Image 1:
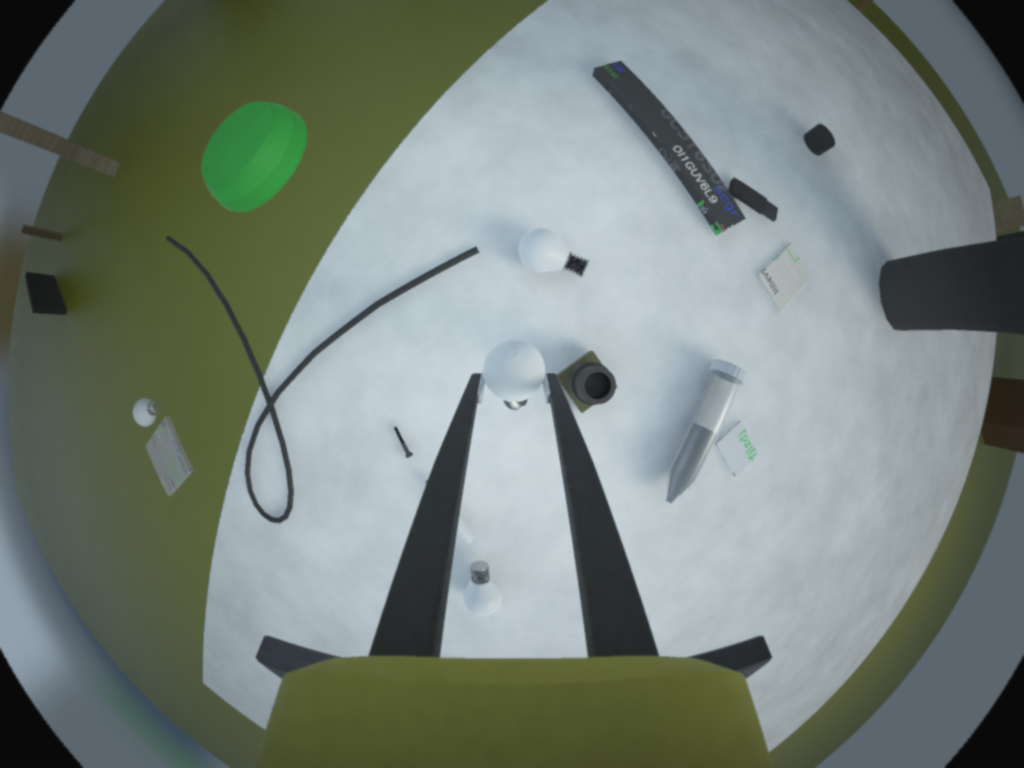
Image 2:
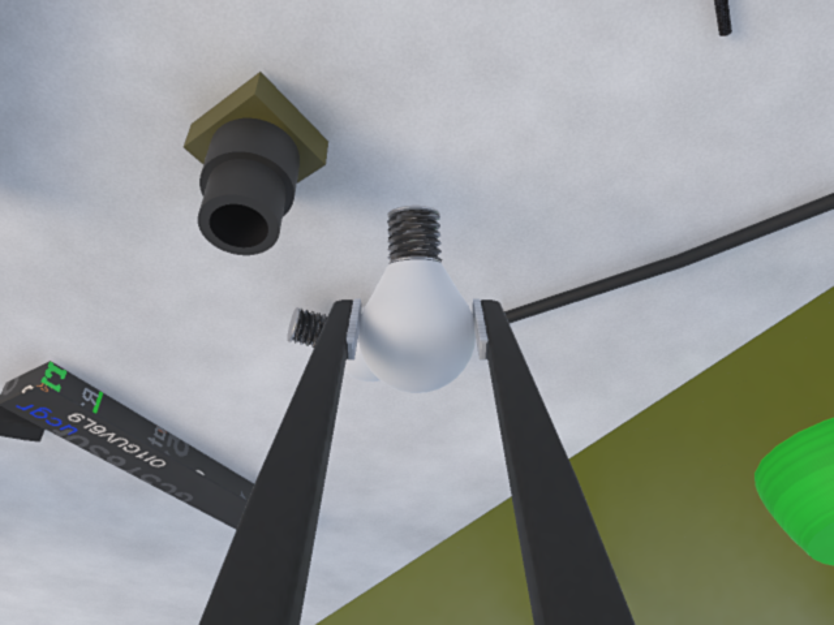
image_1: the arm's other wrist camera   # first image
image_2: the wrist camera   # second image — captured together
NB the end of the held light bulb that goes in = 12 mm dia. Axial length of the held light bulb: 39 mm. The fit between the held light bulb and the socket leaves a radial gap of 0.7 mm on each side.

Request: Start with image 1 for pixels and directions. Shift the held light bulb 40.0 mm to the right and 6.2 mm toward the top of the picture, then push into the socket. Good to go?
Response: Not yet. Tilt the held light bulb's rear end 32° toward the bottom of the picture, pivoting on its leading end. Then make that move, and push it straight in.
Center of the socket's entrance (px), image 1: [598, 385]
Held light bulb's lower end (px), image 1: [515, 399]
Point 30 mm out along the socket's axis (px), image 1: [614, 391]
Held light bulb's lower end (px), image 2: [413, 212]
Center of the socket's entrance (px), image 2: [239, 226]
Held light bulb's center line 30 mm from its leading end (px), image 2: [417, 348]
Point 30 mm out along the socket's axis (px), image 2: [215, 326]
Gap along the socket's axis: 3.1 mm
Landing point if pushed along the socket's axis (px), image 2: [413, 203]
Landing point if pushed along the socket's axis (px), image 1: [515, 398]
